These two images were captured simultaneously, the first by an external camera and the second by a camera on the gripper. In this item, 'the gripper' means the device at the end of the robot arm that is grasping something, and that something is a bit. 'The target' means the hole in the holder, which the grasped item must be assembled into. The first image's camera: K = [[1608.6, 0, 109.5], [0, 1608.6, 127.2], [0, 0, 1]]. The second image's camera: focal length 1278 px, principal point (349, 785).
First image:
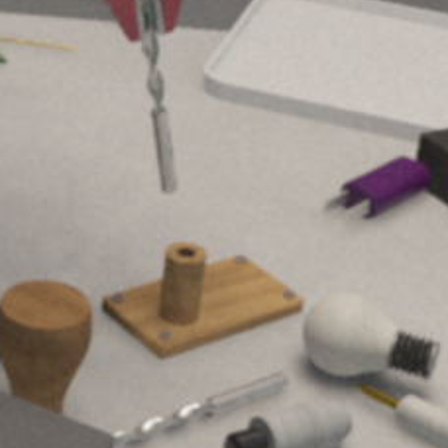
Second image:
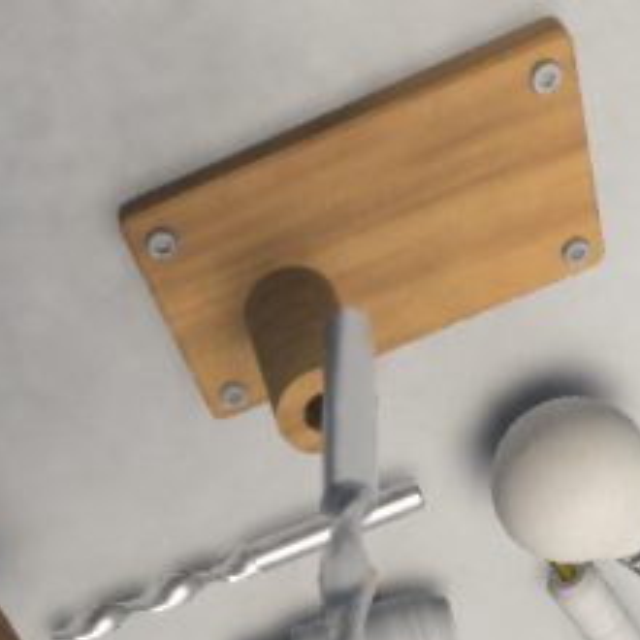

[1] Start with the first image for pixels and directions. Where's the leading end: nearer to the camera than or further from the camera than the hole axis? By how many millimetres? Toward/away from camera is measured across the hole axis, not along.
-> 23 mm further
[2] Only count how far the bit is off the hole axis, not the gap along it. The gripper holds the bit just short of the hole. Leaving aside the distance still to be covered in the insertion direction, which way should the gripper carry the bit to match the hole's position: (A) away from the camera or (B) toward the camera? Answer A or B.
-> B
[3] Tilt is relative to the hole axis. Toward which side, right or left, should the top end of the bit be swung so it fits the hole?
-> right
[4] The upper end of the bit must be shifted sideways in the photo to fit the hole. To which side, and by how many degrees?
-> Right, 12°
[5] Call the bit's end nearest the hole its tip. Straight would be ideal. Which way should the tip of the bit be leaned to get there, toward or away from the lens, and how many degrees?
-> Toward the lens, 5°
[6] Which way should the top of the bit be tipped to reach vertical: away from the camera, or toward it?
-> away
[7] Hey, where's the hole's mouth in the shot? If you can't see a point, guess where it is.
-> (186, 252)
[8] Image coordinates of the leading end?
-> (169, 190)
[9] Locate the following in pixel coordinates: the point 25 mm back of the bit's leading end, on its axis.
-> (162, 138)
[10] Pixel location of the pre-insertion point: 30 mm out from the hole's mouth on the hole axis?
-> (194, 187)
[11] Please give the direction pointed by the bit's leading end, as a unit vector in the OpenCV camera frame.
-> [0.13, 0.86, 0.48]
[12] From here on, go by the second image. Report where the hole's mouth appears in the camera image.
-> (327, 411)
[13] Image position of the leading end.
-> (349, 328)
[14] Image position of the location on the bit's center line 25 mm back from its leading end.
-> (349, 439)
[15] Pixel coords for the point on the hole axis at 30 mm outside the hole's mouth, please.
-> (370, 533)
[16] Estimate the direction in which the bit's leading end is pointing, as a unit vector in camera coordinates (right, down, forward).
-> [0.00, -0.79, 0.61]
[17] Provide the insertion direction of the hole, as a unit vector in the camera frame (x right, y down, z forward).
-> [-0.23, -0.78, 0.59]
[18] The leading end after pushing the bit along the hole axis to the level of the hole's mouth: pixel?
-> (326, 270)
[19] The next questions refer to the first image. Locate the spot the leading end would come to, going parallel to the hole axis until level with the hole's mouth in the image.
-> (165, 222)
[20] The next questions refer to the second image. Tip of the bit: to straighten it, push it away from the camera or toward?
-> Toward
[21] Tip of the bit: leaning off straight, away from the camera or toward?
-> Away
